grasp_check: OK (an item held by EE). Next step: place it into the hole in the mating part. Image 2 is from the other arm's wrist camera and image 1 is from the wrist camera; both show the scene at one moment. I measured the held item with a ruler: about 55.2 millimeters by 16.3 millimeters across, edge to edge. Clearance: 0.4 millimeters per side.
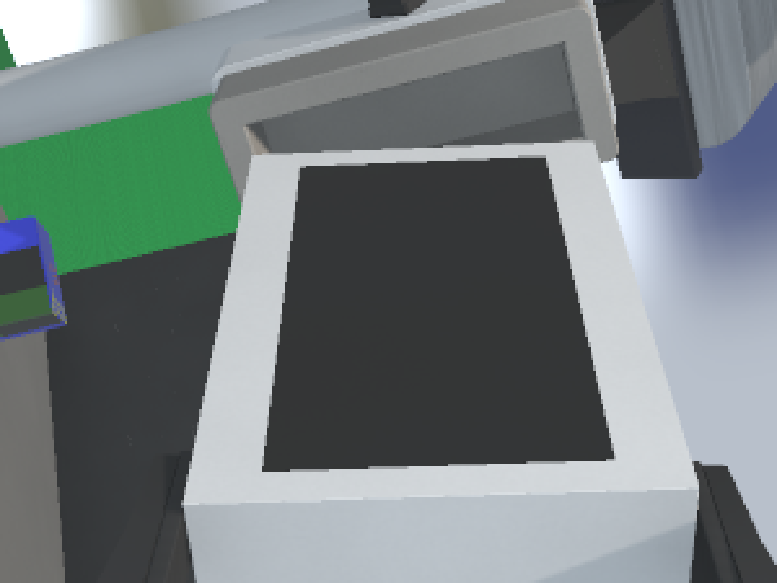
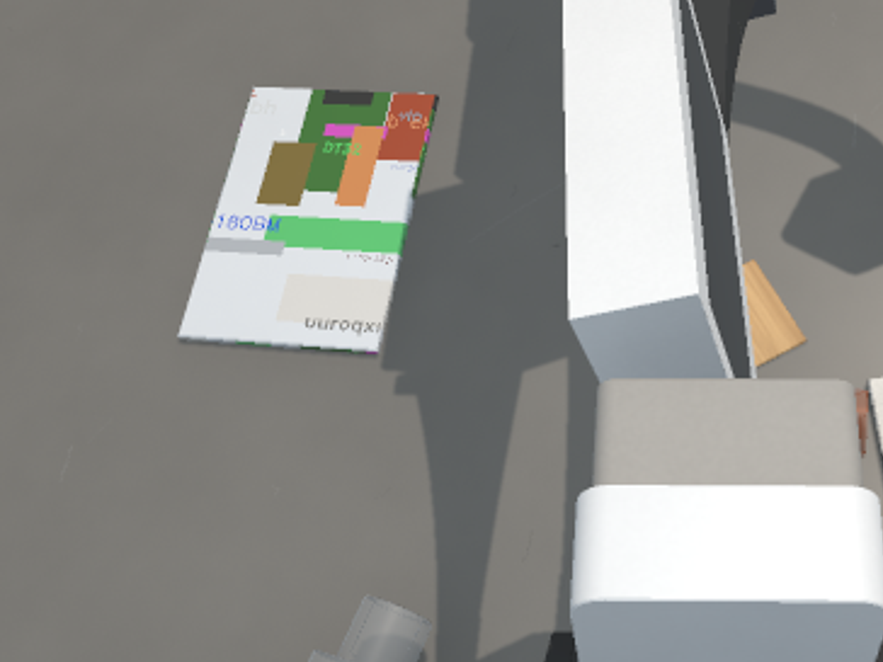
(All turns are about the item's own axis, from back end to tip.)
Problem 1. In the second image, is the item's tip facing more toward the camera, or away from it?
toward
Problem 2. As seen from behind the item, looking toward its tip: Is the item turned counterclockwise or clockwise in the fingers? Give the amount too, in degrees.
3° counterclockwise
